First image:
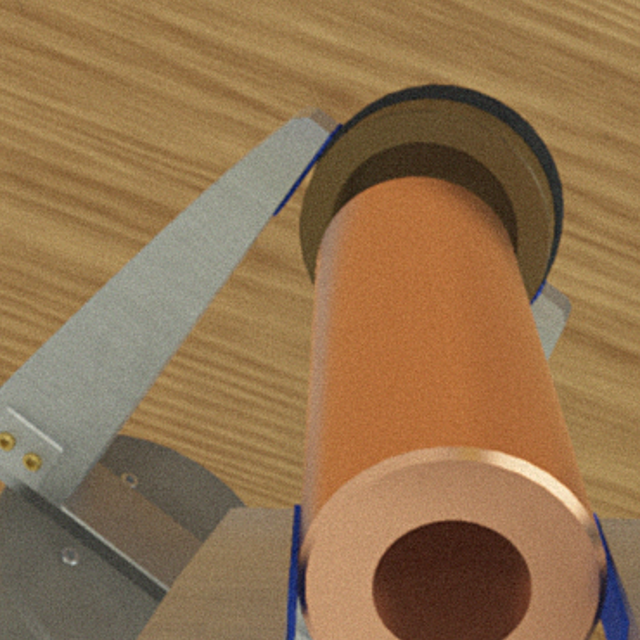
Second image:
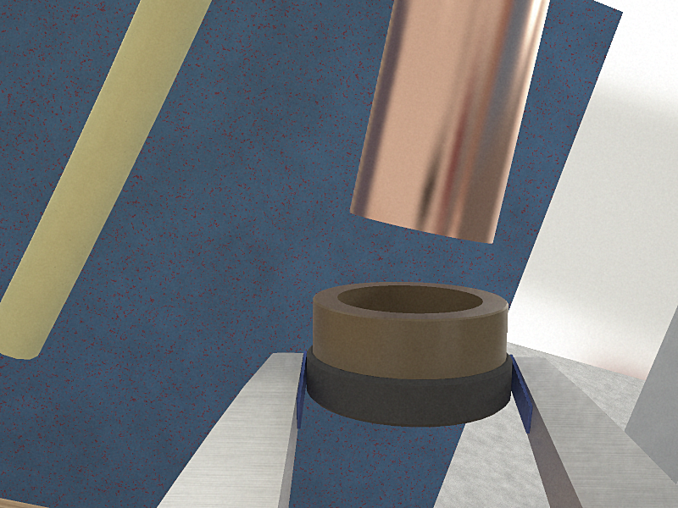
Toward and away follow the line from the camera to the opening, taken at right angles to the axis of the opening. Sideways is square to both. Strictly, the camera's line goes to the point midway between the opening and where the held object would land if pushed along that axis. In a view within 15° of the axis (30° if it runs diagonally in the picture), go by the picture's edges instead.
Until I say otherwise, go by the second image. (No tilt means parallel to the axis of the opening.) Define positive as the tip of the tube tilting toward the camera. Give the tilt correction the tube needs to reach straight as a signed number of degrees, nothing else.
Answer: -3
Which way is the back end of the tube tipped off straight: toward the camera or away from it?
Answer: The back end is tipped away from the camera.
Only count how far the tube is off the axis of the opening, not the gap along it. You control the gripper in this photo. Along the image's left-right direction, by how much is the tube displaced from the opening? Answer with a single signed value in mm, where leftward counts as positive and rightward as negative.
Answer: -2.2 mm
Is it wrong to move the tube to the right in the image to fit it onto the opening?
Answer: Yes
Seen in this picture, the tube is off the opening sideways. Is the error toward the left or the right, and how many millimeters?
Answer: Toward the right, 2.2 mm
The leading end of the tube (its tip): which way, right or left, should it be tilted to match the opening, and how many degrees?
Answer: Right, 11°
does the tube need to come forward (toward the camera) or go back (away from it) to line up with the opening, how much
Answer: back, 1.0 mm
